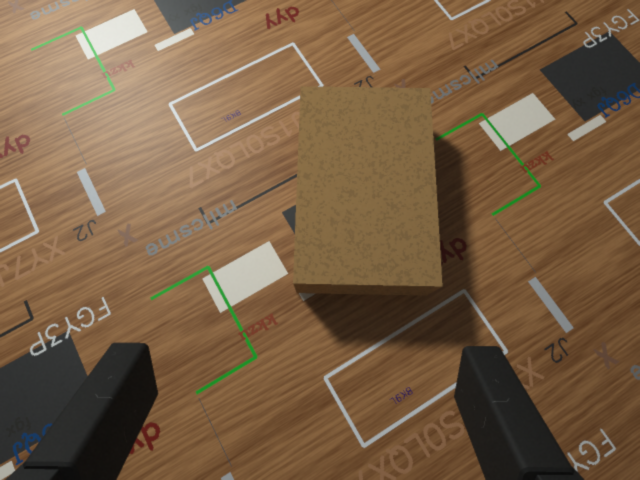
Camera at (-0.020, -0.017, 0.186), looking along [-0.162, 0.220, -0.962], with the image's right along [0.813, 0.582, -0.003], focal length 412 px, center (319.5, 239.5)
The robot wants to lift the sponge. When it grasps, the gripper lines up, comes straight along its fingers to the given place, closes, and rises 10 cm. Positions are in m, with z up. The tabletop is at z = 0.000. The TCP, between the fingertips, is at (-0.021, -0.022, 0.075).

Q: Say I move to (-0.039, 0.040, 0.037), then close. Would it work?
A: No.

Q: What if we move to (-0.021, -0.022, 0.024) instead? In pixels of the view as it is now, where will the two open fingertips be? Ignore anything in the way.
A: (206, 365) and (414, 367)

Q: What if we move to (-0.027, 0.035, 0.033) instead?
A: (284, 231) and (485, 232)
